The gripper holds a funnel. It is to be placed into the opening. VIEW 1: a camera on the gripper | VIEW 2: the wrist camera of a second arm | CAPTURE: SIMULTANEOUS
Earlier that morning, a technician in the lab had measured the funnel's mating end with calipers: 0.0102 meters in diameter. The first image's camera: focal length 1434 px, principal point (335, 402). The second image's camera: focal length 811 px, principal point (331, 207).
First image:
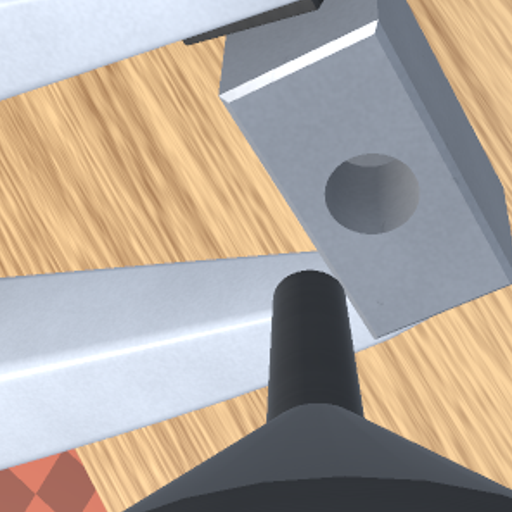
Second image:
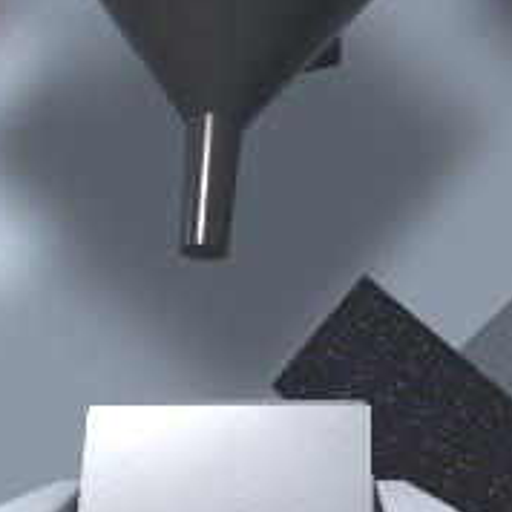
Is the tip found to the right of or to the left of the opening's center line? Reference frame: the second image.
Left

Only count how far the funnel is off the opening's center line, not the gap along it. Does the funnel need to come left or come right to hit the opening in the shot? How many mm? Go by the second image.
Right, 5.7 mm

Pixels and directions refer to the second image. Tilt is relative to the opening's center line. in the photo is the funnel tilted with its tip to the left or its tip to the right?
left

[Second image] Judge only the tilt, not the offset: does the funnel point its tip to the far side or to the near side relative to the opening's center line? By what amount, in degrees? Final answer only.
Near side, 2°

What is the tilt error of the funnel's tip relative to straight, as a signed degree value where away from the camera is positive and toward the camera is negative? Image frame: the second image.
-2°

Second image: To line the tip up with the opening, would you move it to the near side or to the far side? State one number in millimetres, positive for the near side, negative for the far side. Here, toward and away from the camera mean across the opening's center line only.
-5.3

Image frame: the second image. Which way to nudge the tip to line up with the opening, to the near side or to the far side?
Far side
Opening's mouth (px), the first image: (372, 194)
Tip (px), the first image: (309, 299)
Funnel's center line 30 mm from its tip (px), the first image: (318, 485)
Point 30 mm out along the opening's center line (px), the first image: (377, 342)
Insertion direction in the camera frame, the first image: [0.00, -0.65, 0.76]
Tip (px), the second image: (204, 252)
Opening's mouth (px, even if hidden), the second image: (231, 407)
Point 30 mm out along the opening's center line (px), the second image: (238, 234)
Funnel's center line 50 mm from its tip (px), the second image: (224, 6)
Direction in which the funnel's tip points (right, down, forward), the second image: [-0.02, 0.92, -0.39]
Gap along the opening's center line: 24.8 mm
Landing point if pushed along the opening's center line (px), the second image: (195, 403)
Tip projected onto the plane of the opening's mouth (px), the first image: (312, 181)
